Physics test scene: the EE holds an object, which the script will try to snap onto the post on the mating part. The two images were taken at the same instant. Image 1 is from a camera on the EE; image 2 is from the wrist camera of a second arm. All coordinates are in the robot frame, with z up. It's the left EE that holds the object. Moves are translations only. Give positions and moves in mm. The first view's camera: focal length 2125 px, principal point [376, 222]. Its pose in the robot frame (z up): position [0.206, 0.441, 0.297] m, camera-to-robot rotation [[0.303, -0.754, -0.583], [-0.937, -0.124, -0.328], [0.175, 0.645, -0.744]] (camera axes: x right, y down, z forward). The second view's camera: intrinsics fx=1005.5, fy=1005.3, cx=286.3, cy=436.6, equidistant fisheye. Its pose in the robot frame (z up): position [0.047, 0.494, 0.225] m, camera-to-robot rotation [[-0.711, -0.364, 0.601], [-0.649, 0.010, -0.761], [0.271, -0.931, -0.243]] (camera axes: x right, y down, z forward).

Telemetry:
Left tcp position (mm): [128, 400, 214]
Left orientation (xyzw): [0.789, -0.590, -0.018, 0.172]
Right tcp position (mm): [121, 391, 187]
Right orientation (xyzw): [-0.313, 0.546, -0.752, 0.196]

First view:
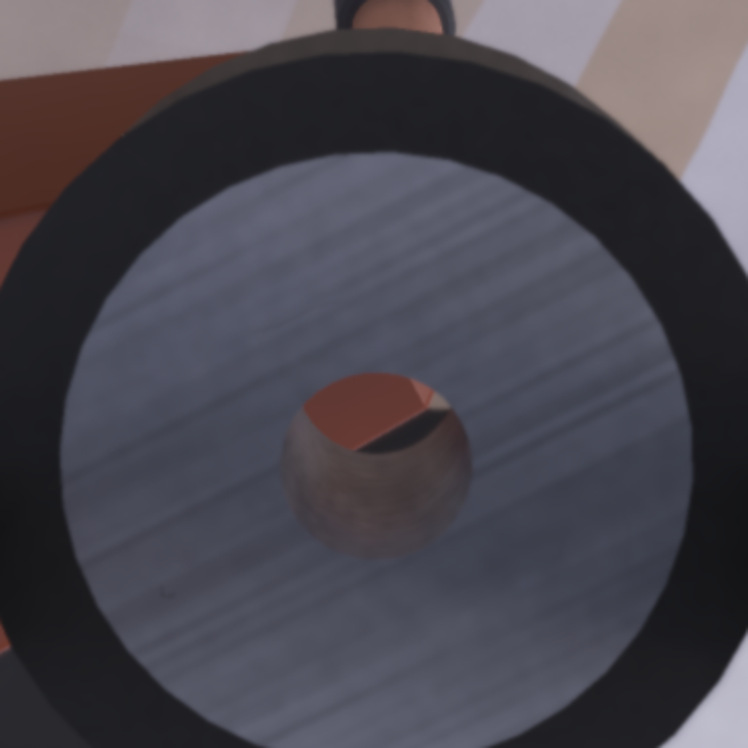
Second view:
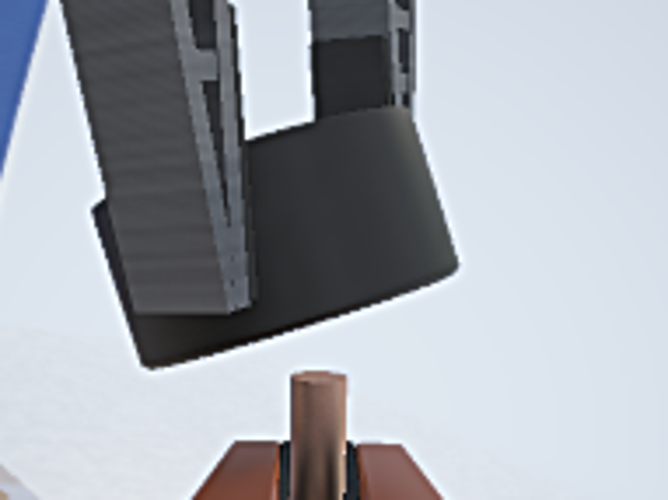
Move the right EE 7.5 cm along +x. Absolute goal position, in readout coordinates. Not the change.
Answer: [196, 391, 187]
